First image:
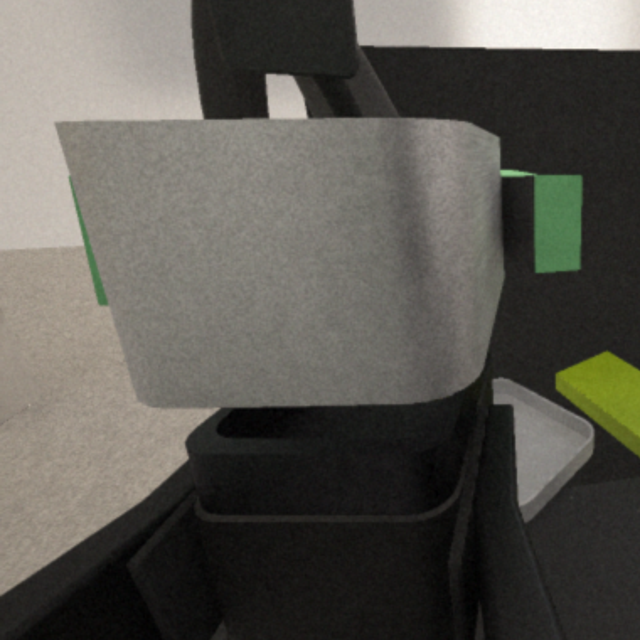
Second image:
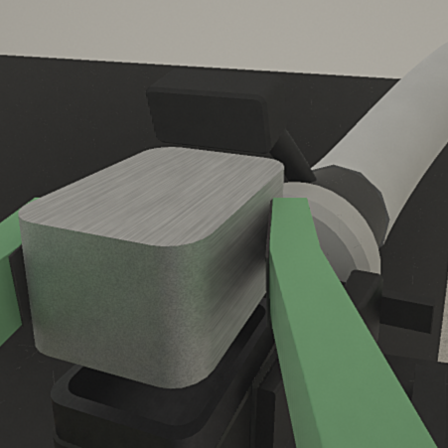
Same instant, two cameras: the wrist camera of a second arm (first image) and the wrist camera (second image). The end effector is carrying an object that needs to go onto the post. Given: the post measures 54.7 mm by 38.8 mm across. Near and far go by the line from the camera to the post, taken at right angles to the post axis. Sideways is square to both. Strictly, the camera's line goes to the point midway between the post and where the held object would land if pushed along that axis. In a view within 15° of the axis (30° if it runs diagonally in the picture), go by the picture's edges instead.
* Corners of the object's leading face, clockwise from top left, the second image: (17, 348), (162, 237), (288, 259), (194, 398)
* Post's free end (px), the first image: (378, 360)
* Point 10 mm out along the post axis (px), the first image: (373, 313)
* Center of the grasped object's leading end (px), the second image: (174, 297)
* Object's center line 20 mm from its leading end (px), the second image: (171, 227)

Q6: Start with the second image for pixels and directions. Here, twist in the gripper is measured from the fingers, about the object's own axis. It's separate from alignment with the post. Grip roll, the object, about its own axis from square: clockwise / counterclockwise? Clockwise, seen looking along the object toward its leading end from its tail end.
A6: Clockwise
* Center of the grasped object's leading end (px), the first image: (378, 314)
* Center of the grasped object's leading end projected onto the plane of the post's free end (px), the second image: (176, 333)
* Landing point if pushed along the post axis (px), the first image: (383, 368)
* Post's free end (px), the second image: (177, 342)

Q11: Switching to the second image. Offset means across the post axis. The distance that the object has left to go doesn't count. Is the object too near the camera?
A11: No

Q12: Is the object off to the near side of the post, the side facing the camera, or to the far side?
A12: far
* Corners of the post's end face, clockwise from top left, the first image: (162, 454), (343, 311), (490, 311), (445, 454)

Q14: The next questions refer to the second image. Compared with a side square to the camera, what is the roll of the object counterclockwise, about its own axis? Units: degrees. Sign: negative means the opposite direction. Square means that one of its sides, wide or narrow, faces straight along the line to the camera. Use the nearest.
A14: -31.6

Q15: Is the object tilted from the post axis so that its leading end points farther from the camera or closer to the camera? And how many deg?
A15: 0.0°

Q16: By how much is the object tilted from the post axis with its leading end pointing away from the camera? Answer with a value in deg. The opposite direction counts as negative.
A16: 0.0
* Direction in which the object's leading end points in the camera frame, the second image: [-0.03, 0.96, 0.28]
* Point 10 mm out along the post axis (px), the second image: (176, 309)
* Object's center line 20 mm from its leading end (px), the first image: (365, 205)

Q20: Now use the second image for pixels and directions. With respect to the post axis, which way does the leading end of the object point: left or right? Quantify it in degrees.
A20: 0.7° left

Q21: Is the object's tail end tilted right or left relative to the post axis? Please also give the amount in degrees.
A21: 0.7° right

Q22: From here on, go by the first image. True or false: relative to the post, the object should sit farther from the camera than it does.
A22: True

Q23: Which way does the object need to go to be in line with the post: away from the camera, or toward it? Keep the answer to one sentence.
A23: It needs to go away from the camera.

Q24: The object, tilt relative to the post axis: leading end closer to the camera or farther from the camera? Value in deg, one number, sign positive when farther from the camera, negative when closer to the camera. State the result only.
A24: +0.1
